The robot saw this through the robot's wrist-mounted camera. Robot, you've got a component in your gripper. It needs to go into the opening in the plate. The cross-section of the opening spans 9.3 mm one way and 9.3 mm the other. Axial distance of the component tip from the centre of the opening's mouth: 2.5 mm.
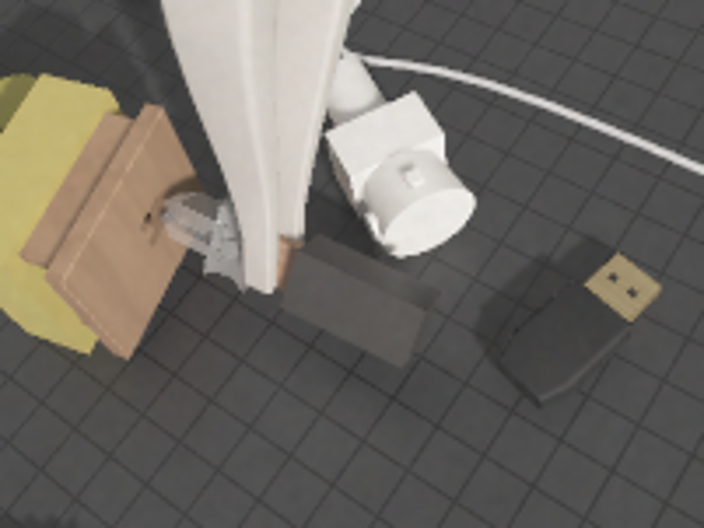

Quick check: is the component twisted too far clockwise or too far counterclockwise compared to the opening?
clockwise

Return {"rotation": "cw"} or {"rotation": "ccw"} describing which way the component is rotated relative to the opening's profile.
{"rotation": "cw"}

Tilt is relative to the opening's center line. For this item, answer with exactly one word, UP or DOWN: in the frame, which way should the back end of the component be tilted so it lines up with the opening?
UP

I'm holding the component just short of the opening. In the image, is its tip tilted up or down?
Up

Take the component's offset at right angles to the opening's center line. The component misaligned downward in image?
No

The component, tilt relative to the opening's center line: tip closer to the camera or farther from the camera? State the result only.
Closer

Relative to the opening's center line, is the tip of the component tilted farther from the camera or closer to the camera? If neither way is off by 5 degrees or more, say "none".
none

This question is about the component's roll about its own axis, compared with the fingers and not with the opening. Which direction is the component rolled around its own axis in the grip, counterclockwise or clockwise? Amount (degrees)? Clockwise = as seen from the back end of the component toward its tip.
Can't tell exactly from this view: somewhere between 53.0 degrees clockwise and 12.0 degrees clockwise. I'd look again from closer, or from another side.

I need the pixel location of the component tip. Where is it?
[169, 207]

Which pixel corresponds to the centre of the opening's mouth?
[156, 220]

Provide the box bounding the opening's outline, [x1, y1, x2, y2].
[140, 194, 171, 245]

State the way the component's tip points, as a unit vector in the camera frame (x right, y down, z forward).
[-0.87, -0.41, 0.26]

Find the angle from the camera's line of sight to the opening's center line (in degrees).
61.3 degrees

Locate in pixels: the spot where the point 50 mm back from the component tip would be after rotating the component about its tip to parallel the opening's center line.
[379, 267]

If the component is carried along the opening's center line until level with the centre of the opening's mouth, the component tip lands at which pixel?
[159, 204]
